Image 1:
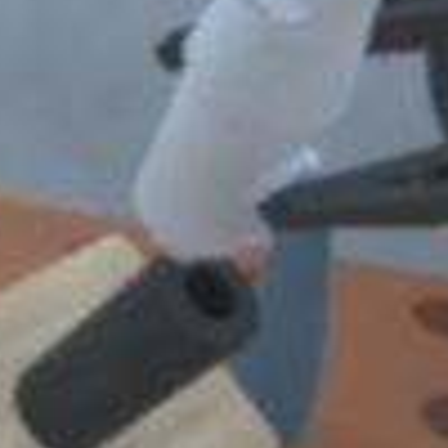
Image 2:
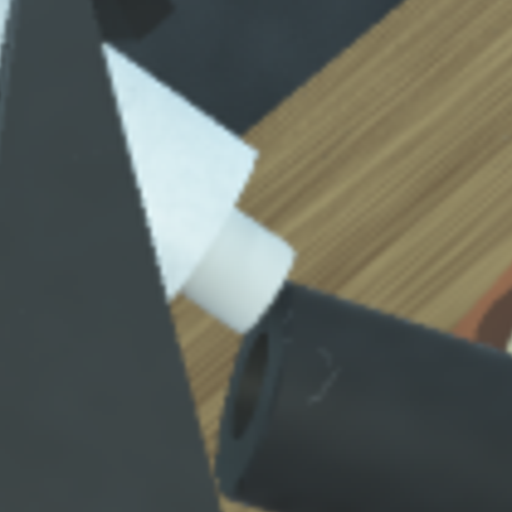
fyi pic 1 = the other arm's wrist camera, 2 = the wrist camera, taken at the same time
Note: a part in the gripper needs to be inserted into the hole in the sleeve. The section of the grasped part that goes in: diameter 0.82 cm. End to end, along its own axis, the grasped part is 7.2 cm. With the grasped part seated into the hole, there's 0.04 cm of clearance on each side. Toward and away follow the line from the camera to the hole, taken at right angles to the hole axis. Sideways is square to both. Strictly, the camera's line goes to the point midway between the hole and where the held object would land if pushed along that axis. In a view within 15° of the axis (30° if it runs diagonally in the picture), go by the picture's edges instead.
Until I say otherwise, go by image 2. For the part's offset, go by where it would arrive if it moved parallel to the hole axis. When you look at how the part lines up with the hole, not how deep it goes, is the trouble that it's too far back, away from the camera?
No
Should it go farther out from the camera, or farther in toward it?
Farther out from the camera, 4.1 mm.
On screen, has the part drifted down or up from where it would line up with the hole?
Up
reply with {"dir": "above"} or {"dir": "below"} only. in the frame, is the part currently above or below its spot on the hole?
{"dir": "above"}
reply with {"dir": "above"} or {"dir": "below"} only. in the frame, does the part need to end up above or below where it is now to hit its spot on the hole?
{"dir": "below"}
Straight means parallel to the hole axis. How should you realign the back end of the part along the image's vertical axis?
Tilt it down
